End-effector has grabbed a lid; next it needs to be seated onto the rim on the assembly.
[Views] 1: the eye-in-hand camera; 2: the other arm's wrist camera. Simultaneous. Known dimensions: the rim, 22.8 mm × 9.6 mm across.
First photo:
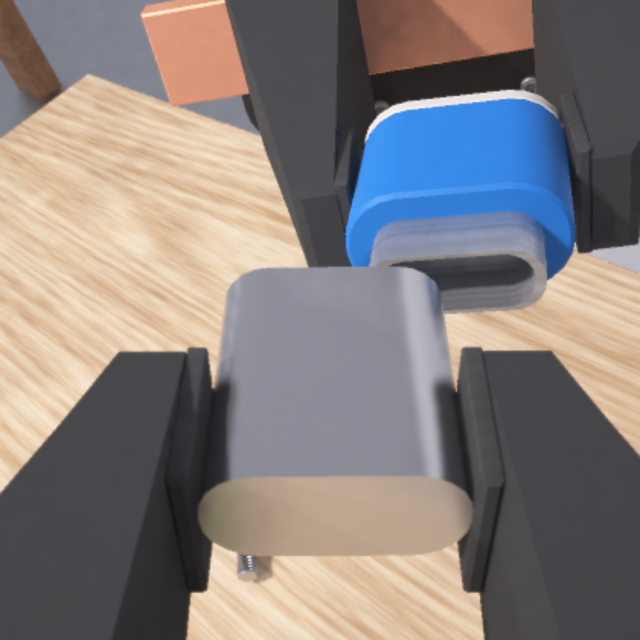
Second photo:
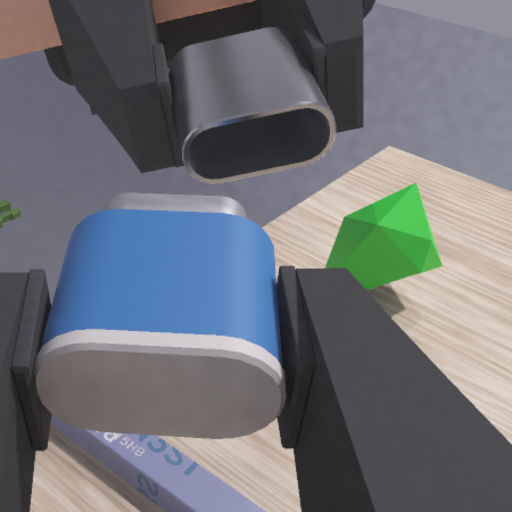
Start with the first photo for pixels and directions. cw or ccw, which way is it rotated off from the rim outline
cw

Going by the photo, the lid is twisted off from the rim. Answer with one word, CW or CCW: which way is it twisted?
CW

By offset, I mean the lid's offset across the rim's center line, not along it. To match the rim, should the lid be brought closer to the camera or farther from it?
Farther

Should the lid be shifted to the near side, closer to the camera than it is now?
No
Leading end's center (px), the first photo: (333, 306)
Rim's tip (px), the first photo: (455, 284)
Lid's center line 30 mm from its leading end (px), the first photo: (335, 517)
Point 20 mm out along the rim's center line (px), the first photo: (448, 396)
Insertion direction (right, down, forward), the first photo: [0.14, -0.66, 0.74]
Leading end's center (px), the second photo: (258, 145)
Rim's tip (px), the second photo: (174, 218)
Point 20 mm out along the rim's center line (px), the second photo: (181, 149)
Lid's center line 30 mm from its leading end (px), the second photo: (232, 65)
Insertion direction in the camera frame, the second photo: [-0.09, 0.69, -0.72]
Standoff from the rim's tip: 1.1 cm
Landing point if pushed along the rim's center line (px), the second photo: (261, 186)
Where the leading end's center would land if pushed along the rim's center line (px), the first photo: (345, 248)
